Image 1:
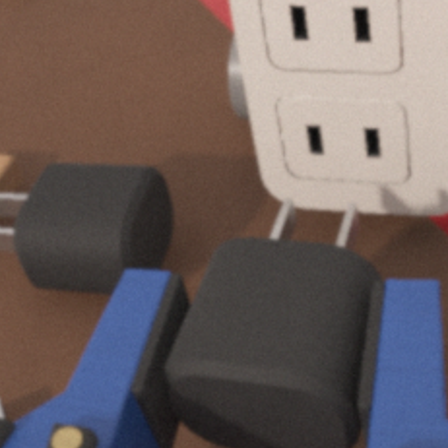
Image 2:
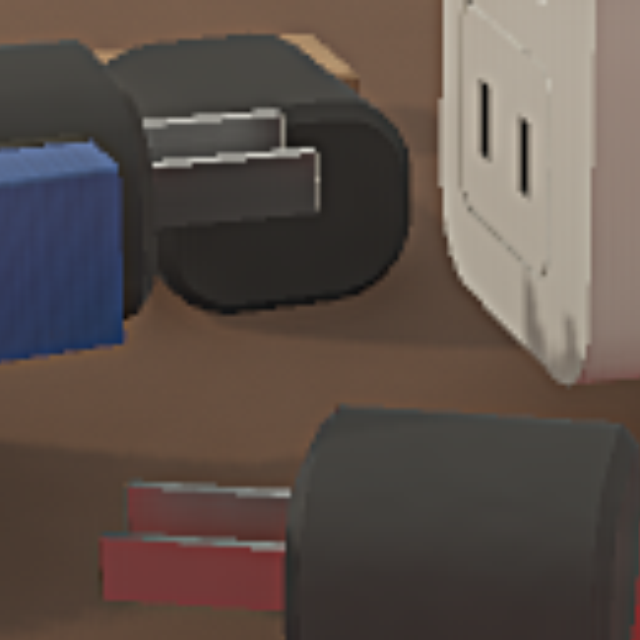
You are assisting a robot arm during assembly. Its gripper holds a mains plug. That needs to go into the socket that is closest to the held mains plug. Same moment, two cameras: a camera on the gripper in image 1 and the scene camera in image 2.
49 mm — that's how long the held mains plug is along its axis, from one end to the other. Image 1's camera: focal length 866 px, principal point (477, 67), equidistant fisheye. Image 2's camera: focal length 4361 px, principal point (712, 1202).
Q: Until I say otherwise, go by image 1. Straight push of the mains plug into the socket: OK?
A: Yes. It's lined up and straight, so slide it straight in.

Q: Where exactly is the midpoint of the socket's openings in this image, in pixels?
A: (343, 141)

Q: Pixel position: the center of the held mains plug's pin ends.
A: (323, 211)

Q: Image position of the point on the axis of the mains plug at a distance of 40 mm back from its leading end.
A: (270, 373)

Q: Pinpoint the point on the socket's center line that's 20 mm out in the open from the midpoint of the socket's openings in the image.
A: (323, 202)

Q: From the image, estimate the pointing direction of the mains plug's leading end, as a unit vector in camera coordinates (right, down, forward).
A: [0.09, -0.54, 0.84]

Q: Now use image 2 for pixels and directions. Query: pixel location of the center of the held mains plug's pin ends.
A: (299, 160)

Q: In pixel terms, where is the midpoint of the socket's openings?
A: (503, 139)

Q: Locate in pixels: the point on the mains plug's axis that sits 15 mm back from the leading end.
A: (157, 173)

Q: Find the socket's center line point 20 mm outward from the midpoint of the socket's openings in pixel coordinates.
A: (319, 155)

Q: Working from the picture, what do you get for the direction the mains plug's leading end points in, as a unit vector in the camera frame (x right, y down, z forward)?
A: [0.93, -0.16, 0.32]

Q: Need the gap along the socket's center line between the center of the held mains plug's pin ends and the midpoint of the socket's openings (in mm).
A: 22.2 mm

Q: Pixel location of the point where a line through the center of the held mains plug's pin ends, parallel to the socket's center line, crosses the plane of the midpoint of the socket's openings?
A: (505, 142)

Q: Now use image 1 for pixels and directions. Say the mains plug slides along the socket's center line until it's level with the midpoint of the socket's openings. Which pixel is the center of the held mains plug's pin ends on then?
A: (345, 142)
